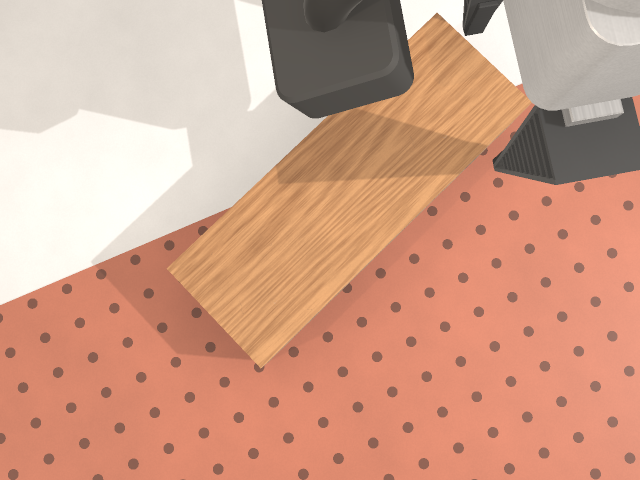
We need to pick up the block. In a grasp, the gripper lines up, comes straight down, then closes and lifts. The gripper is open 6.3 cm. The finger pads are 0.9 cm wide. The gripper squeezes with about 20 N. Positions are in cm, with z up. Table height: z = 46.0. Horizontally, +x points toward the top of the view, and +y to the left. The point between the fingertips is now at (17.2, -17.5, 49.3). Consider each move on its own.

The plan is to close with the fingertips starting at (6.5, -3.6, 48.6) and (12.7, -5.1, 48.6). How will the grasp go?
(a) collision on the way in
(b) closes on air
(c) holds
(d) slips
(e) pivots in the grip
d

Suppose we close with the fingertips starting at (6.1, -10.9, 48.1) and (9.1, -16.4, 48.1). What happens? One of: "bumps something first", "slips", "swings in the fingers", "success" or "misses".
misses
